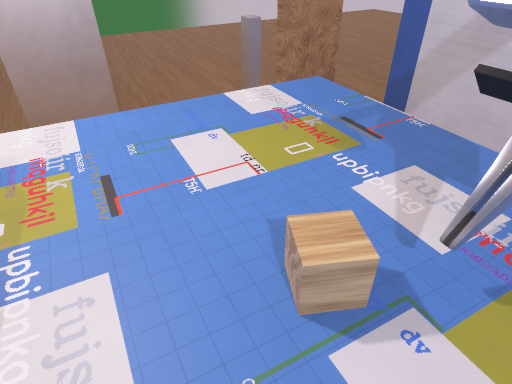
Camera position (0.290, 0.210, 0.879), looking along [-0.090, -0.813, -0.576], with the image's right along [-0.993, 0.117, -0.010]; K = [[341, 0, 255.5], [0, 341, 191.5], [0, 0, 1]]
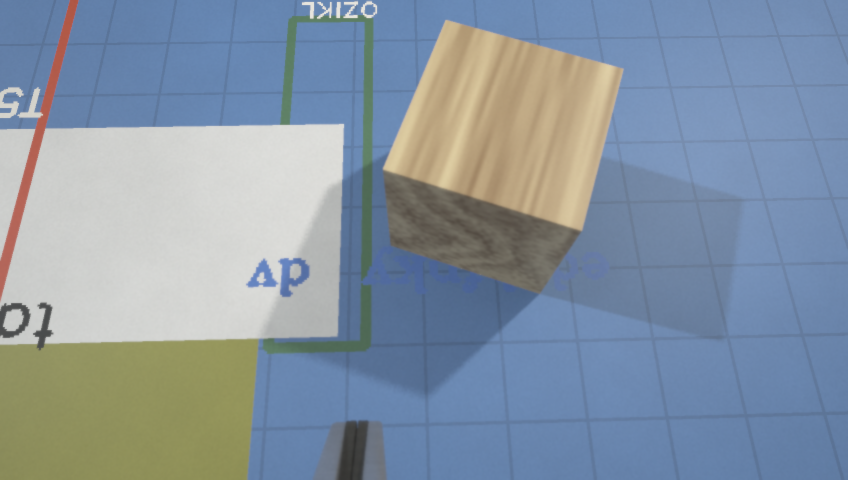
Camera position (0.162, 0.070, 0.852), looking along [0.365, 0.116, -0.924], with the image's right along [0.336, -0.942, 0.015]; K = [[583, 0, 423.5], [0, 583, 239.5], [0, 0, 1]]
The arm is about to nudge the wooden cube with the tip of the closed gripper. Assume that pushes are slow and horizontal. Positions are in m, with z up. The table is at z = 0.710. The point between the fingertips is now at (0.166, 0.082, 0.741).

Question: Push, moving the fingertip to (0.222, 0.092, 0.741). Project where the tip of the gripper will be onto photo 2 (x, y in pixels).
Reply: (412, 166)

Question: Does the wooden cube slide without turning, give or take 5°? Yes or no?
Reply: No

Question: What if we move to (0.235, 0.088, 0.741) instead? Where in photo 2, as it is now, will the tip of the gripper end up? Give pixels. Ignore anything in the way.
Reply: (450, 121)

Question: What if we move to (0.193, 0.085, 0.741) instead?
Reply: (394, 293)

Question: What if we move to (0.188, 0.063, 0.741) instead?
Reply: (494, 356)

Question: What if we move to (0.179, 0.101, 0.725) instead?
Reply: (305, 348)
